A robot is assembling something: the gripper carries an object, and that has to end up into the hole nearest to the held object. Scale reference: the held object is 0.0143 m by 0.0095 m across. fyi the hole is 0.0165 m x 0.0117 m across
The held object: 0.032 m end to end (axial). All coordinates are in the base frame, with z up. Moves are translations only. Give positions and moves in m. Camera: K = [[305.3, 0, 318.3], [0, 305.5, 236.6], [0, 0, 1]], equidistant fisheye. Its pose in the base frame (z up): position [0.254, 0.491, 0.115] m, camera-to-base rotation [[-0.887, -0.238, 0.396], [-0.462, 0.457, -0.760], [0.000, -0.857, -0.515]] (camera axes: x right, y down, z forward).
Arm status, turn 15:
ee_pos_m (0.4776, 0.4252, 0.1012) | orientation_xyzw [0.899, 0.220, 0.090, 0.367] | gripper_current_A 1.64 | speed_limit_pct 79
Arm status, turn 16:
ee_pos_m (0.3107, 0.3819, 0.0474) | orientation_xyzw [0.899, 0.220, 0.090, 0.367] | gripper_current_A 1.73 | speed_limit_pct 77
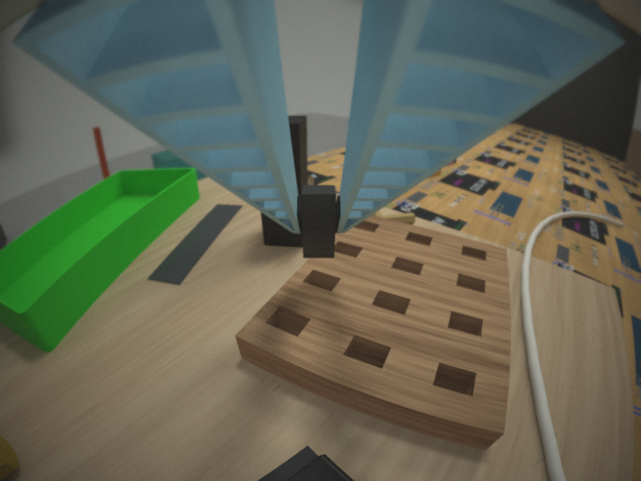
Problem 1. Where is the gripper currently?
(0.3107, 0.3819, 0.0474)

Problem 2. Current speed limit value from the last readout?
77%

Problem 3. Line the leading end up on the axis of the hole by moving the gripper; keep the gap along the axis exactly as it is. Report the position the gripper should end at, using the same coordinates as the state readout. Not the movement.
(0.3104, 0.3790, 0.0474)

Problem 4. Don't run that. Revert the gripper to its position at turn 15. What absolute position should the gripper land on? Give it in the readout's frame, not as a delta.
(0.4776, 0.4252, 0.1012)
